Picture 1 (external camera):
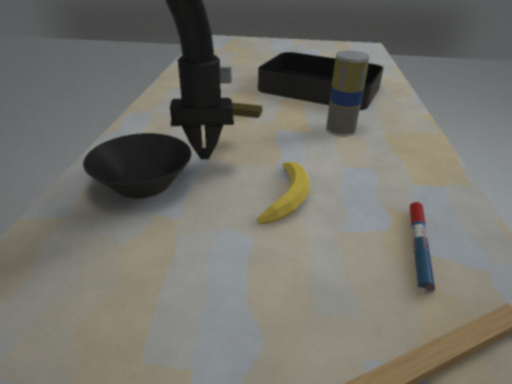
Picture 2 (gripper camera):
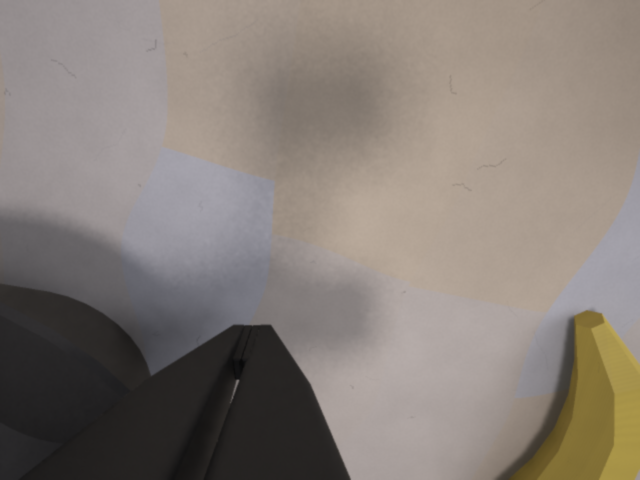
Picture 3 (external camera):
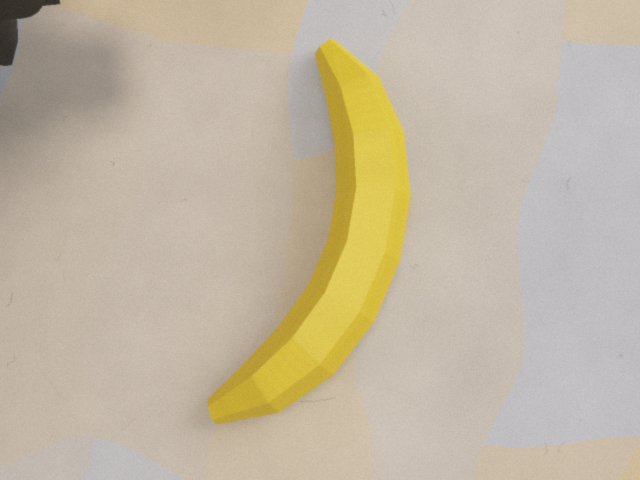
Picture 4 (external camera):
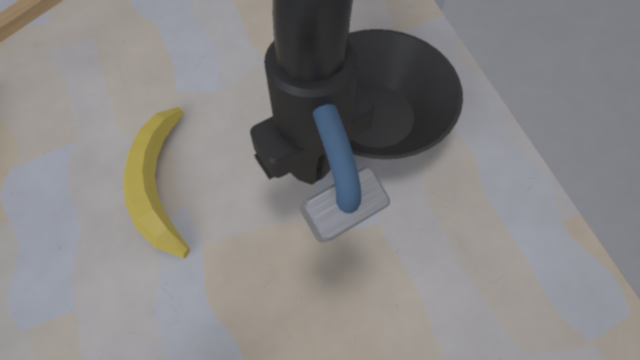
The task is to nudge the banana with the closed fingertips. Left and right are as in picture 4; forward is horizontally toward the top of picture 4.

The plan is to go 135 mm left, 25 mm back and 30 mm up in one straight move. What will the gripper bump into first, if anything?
Nothing
